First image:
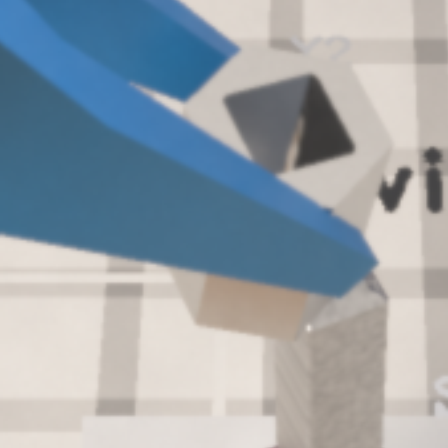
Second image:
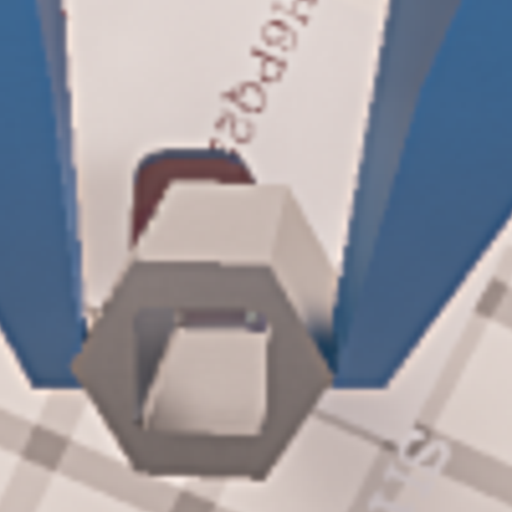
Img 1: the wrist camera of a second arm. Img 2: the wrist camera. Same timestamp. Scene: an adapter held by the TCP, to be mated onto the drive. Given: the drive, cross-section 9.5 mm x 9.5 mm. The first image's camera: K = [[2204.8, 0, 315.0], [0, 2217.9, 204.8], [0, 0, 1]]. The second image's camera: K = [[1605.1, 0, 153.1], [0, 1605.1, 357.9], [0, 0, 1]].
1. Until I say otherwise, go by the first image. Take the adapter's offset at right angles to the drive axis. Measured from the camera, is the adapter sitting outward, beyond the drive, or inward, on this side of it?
Inward
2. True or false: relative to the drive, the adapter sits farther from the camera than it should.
False
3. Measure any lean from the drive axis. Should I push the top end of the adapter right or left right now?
Left
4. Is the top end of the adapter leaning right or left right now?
Right
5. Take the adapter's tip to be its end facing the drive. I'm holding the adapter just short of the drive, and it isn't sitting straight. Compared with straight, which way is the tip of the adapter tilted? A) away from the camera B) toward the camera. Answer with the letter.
A
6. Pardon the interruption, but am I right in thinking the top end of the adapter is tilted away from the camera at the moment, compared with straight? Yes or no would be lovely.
No
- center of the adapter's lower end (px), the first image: [253, 263]
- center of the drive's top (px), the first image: [330, 272]
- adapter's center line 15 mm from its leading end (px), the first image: [275, 177]
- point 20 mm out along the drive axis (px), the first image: [331, 143]
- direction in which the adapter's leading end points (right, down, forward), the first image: [-0.16, 0.57, 0.80]
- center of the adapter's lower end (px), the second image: [229, 277]
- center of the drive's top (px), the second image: [215, 355]
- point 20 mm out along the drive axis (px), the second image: [225, 414]
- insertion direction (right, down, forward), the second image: [0.00, -0.24, 0.97]
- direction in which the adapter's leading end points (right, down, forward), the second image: [0.14, -0.35, 0.93]
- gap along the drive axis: 4.6 mm
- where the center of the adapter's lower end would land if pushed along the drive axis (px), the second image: [227, 268]
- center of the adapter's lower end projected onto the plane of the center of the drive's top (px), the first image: [254, 291]
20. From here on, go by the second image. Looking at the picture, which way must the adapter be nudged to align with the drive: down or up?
Down
